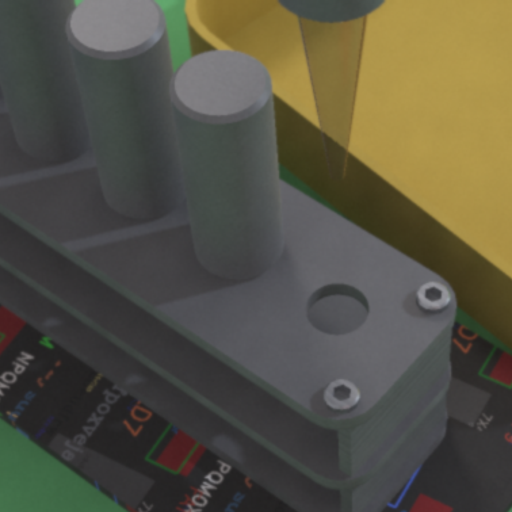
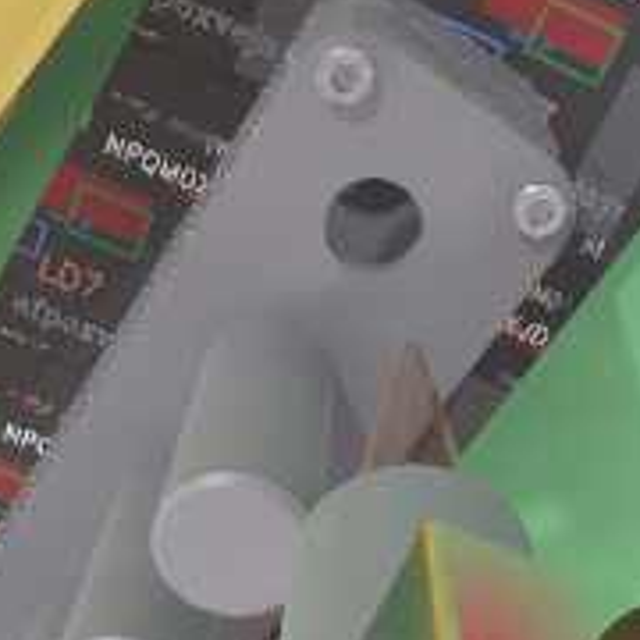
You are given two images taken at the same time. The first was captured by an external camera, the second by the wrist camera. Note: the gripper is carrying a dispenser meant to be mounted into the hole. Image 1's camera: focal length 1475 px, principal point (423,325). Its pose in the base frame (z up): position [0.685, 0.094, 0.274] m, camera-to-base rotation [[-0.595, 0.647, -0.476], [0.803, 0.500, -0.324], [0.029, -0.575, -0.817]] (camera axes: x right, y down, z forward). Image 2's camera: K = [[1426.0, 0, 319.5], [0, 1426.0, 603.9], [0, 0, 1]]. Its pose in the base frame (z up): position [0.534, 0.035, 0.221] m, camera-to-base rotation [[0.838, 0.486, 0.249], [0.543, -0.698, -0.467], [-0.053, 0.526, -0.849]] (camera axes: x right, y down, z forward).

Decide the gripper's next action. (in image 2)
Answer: Move the dispenser 5 mm left and 1 mm farther from the camera. Then slide it straight in.
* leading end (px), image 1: (337,175)
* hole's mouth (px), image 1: (337,308)
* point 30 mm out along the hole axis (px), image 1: (334,207)
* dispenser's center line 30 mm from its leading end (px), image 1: (333,40)
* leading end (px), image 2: (411,352)
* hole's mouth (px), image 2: (373,227)
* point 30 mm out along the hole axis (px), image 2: (367,314)
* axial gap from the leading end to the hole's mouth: 44 mm
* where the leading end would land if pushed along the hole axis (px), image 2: (410,217)
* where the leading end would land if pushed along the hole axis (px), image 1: (341,329)

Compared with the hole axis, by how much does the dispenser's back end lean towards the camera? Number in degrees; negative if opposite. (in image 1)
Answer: 0

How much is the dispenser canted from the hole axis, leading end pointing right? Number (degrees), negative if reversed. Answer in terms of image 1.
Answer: 0
